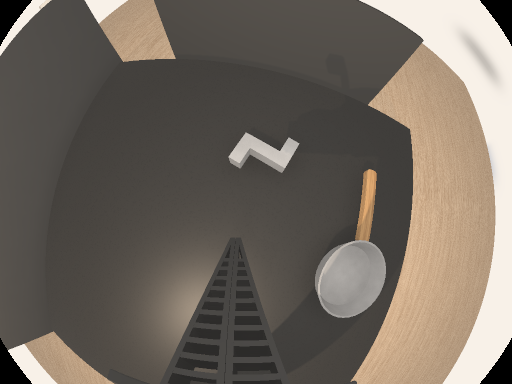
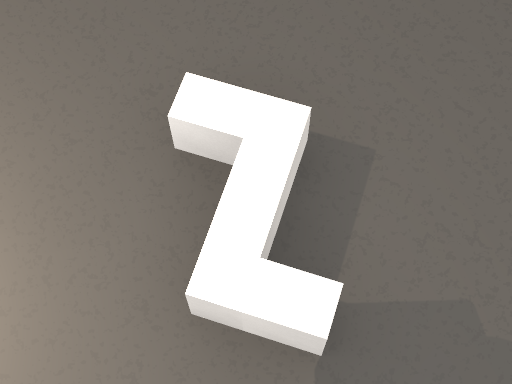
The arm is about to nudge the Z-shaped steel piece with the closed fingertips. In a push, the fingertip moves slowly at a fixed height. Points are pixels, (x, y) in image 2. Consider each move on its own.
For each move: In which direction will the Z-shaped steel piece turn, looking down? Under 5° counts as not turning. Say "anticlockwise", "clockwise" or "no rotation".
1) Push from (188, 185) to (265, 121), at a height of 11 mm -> clockwise
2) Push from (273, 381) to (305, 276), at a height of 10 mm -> anticlockwise
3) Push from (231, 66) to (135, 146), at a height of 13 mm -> anticlockwise
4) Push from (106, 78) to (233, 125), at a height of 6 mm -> clockwise
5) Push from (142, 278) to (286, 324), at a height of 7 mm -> anticlockwise
